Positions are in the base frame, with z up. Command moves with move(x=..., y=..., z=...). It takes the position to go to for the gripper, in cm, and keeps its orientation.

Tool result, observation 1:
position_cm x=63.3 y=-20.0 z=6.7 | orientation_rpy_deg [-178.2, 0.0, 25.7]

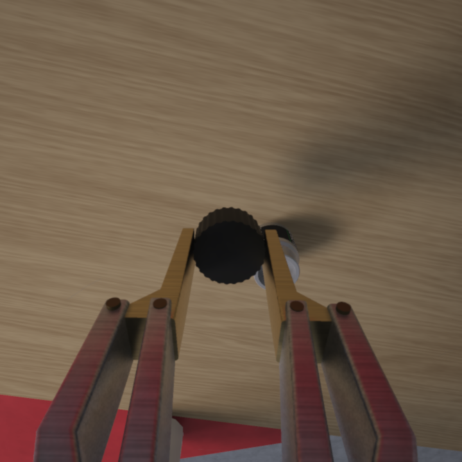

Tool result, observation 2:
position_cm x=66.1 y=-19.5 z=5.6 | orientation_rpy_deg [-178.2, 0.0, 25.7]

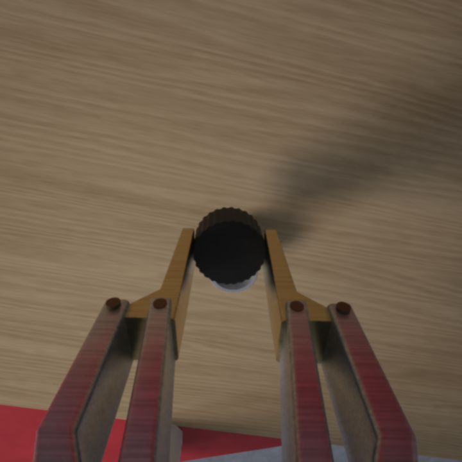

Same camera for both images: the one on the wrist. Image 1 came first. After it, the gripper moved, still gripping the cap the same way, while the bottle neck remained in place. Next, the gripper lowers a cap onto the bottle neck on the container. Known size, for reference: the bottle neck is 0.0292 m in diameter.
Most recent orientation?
[-178.2, 0.0, 25.7]
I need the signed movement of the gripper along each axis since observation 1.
x=2.8 y=0.5 z=-1.1
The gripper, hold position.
move(x=66.1, y=-19.5, z=5.6)
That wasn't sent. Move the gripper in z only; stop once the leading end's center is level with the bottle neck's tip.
move(x=66.1, y=-19.5, z=4.7)
